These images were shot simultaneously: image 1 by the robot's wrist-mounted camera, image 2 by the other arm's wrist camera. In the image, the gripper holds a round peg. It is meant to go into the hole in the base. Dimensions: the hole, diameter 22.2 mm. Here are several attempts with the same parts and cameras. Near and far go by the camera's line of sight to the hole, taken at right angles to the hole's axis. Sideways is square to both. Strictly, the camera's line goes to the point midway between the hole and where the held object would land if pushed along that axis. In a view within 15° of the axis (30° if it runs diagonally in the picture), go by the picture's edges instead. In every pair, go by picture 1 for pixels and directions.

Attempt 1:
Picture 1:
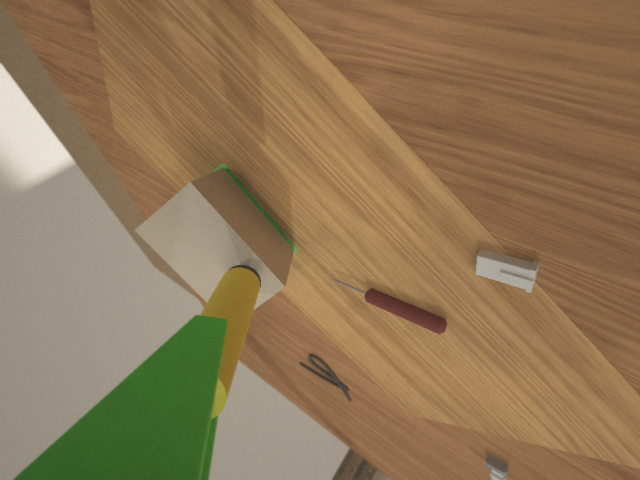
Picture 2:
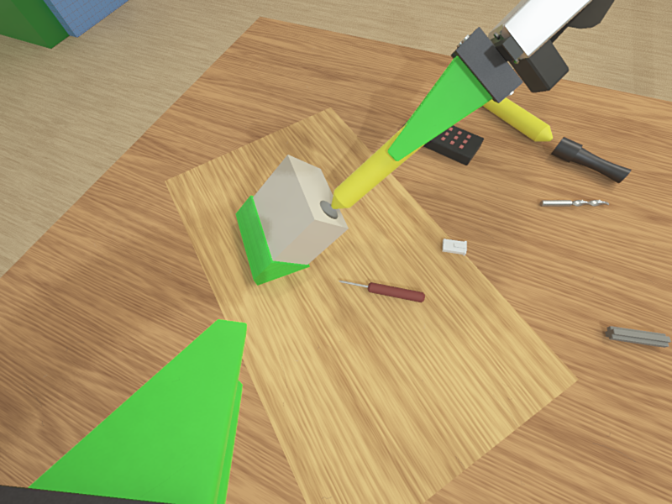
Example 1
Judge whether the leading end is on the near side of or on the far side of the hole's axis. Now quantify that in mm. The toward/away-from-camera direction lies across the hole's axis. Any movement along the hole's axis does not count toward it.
Near side, 5.0 mm

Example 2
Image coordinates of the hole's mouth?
(242, 281)

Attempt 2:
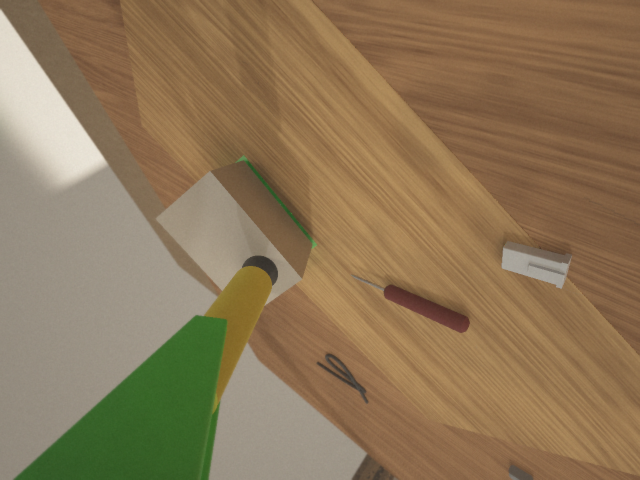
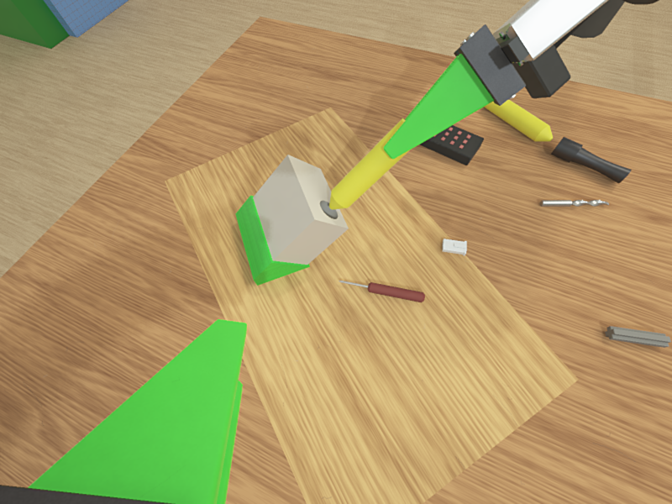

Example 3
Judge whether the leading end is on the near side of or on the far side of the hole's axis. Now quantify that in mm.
Near side, 0.1 mm

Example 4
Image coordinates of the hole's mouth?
(259, 272)

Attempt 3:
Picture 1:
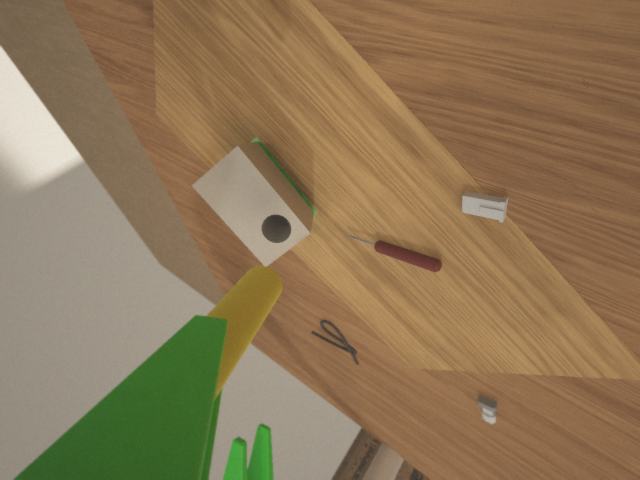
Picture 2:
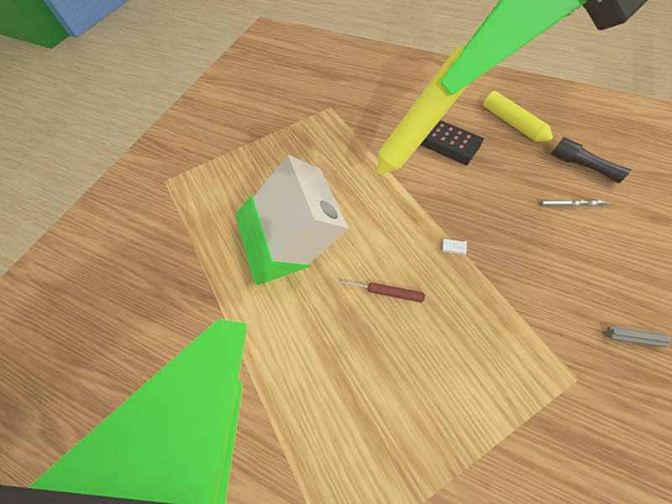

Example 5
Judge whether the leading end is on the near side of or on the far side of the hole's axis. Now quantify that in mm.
Far side, 6.5 mm

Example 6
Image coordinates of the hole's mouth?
(276, 228)

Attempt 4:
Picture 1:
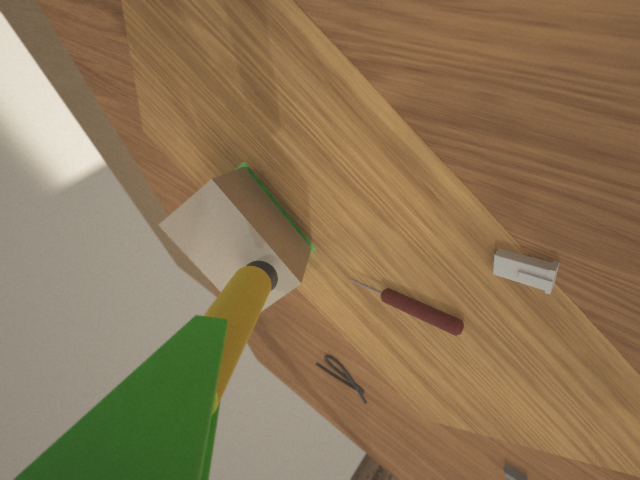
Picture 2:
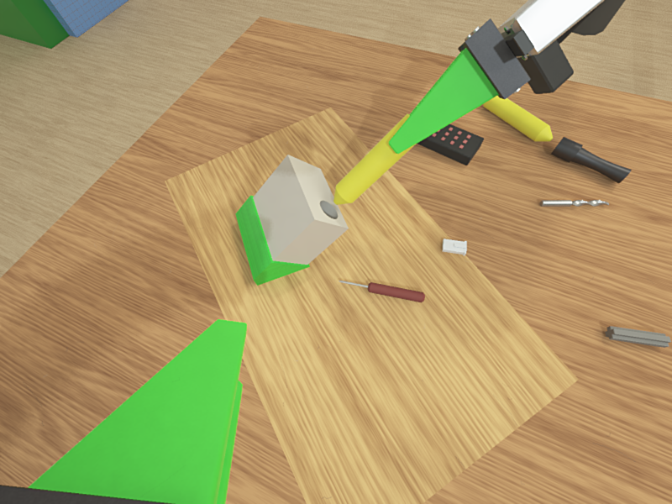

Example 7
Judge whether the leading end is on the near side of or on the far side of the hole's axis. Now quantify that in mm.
Near side, 4.9 mm

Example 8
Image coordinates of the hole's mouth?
(260, 277)

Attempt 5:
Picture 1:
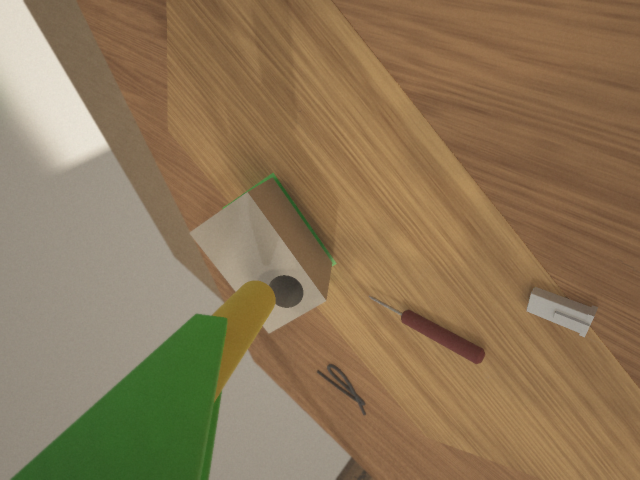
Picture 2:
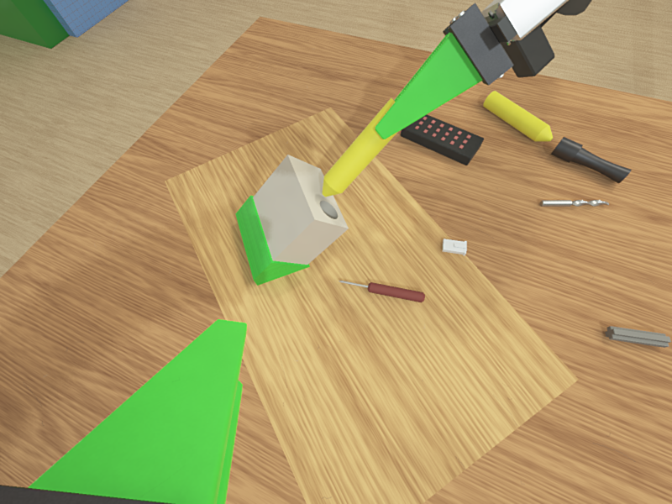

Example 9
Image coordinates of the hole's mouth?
(285, 291)
